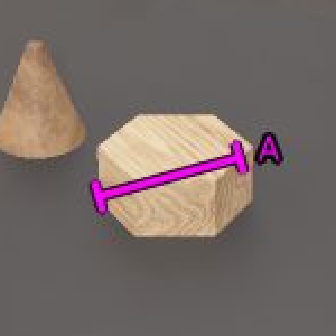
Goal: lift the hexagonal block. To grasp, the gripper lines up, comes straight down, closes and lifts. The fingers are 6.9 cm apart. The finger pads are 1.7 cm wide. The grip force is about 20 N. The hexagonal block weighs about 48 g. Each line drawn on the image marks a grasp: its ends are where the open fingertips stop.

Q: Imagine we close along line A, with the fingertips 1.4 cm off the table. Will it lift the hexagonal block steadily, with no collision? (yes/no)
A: yes
